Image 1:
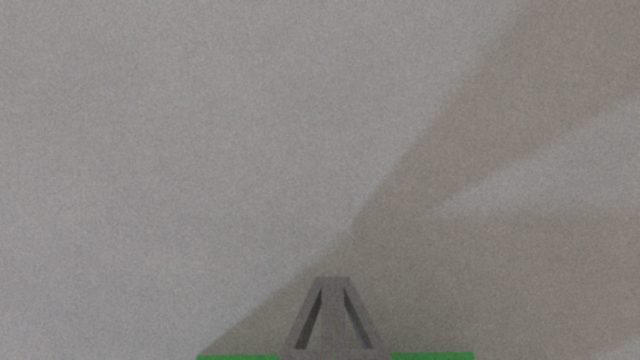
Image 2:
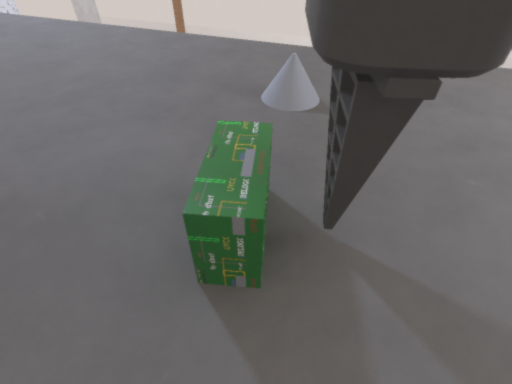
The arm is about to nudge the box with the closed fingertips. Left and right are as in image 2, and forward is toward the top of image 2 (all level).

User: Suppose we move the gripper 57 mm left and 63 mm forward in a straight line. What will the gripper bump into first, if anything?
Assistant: The box
